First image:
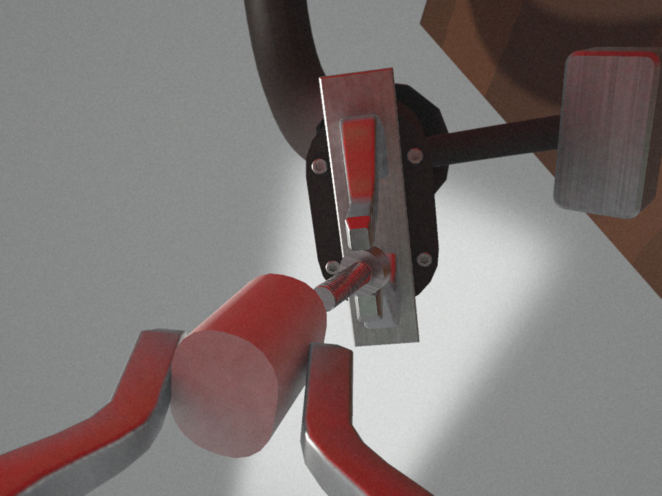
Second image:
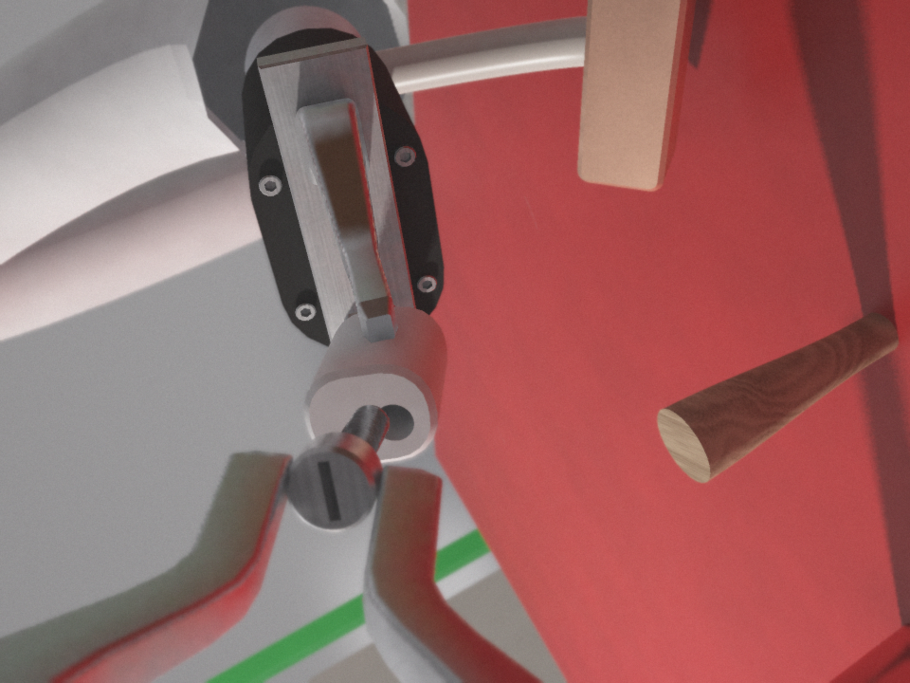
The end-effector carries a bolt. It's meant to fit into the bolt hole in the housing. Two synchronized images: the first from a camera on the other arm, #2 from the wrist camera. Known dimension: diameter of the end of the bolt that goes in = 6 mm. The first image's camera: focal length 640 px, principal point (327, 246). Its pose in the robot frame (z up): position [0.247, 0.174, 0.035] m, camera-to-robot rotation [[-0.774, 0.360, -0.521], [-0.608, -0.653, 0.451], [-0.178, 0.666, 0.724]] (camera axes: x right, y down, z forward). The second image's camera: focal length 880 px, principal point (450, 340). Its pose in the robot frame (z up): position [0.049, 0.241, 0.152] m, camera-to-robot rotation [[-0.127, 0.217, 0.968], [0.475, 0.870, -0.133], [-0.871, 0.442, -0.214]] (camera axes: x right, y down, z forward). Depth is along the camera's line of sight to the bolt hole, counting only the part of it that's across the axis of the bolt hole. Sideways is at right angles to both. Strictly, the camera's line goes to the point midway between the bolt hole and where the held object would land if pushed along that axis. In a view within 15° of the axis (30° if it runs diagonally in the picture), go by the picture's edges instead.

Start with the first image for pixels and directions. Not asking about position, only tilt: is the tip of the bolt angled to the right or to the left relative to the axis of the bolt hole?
left
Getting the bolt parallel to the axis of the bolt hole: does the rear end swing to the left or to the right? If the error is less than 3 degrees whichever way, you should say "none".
left
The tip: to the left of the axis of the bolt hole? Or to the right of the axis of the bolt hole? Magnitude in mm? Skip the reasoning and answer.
5.7 mm right
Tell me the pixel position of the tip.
(322, 299)
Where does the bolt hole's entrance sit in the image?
(278, 306)
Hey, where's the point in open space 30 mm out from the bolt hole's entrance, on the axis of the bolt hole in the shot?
(323, 259)
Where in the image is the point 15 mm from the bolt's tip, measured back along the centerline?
(351, 279)
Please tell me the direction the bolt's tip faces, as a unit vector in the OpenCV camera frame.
[-0.44, 0.23, -0.87]
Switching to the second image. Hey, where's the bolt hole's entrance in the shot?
(393, 422)
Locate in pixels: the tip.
(370, 422)
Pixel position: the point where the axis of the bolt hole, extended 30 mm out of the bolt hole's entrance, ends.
(367, 529)
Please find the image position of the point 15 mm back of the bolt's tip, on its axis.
(349, 458)
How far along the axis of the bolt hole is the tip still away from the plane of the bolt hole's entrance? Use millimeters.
10.6 mm
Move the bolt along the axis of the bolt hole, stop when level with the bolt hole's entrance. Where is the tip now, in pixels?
(380, 391)
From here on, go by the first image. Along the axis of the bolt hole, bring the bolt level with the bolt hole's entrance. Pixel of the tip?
(306, 319)
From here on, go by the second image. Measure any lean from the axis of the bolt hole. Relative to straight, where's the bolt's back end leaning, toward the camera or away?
It's leaning toward the camera.
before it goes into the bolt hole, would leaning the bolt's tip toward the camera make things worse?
no
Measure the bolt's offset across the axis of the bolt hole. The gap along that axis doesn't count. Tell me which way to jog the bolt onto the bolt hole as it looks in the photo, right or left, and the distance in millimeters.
Right, 3.5 millimeters
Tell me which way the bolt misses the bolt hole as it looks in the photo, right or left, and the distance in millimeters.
Left, 3.5 millimeters
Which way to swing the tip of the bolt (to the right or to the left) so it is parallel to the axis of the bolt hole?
left
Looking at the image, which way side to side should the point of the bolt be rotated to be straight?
Left
